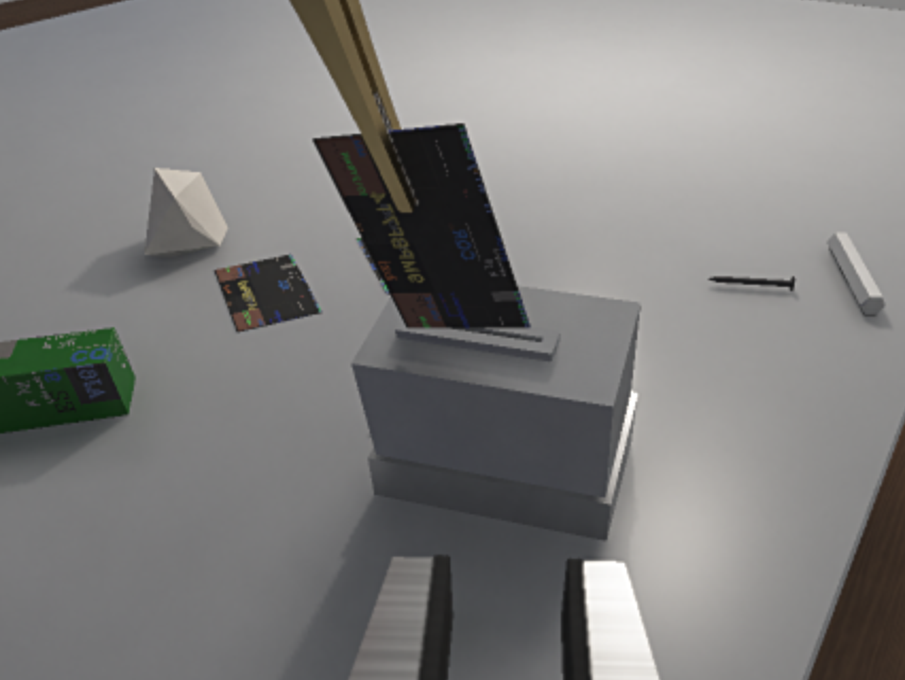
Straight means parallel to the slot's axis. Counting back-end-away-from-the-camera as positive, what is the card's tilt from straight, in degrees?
-2.0 degrees
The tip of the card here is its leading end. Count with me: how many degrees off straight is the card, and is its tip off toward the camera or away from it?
2.0 degrees, away from the camera.
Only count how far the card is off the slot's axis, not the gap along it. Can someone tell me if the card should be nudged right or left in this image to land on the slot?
It should be nudged right.
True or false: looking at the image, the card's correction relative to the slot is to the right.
True
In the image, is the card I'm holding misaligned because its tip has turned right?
Yes
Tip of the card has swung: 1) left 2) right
2
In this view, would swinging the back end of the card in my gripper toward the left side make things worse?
Yes
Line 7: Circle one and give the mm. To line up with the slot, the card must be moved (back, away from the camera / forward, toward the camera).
Back, away from the camera, 5.7 mm
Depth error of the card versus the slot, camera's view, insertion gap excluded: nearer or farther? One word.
nearer
